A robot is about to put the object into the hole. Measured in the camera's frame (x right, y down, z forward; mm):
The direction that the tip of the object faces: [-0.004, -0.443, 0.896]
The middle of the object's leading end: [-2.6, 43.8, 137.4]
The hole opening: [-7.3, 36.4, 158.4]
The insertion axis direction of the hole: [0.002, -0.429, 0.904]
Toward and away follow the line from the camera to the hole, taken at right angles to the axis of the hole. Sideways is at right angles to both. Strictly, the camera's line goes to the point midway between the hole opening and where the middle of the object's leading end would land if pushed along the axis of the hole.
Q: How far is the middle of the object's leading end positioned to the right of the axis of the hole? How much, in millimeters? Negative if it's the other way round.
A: 4.7

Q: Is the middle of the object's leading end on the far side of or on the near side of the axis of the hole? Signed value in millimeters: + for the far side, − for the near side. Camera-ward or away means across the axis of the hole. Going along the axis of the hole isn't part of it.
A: -2.5

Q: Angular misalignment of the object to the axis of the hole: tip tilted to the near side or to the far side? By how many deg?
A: 1° to the near side
